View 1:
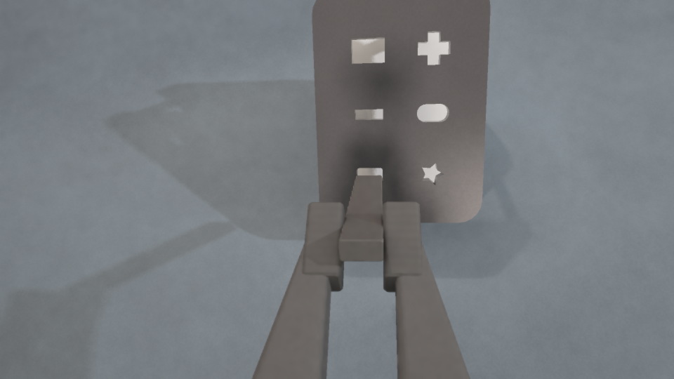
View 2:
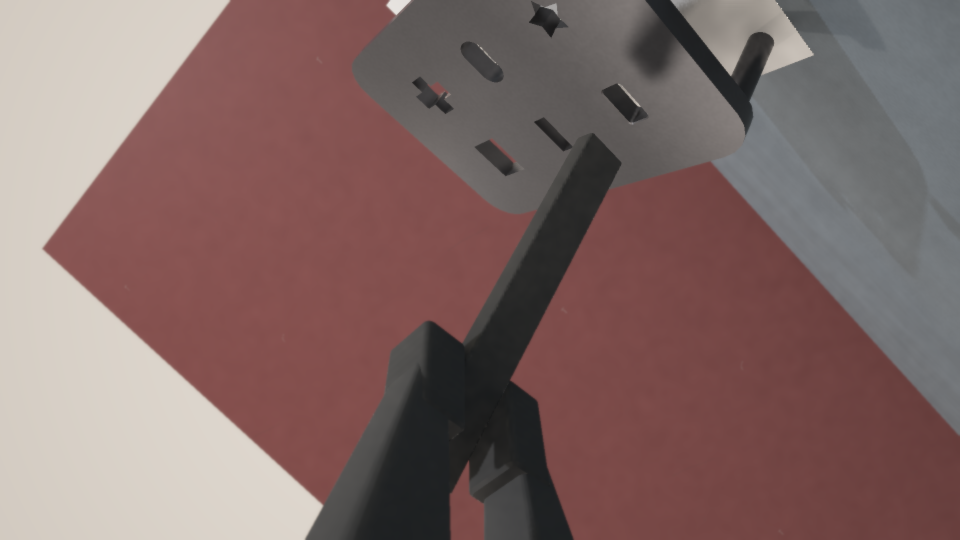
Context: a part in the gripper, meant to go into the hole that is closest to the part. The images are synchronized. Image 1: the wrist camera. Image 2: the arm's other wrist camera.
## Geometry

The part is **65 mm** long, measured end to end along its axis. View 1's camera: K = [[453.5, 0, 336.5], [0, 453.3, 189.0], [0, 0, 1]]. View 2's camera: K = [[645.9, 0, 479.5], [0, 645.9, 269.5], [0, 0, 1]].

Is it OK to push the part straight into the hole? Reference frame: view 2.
Yes. It's lined up and straight, so slide it straight in.
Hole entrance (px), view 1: (369, 174)
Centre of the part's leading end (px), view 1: (369, 181)
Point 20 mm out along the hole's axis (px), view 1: (368, 187)
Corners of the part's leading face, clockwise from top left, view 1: (355, 175), (381, 175), (382, 188), (356, 188)
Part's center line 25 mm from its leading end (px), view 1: (366, 200)
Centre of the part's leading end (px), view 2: (599, 150)
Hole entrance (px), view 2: (624, 104)
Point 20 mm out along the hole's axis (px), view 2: (582, 183)
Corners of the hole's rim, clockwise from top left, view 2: (600, 92), (618, 83), (649, 117), (630, 124)
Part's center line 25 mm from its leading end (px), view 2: (541, 259)
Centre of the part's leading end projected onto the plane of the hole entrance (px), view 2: (624, 104)
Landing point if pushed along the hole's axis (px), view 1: (369, 174)
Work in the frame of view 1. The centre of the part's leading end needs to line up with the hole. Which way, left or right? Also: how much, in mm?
0 mm
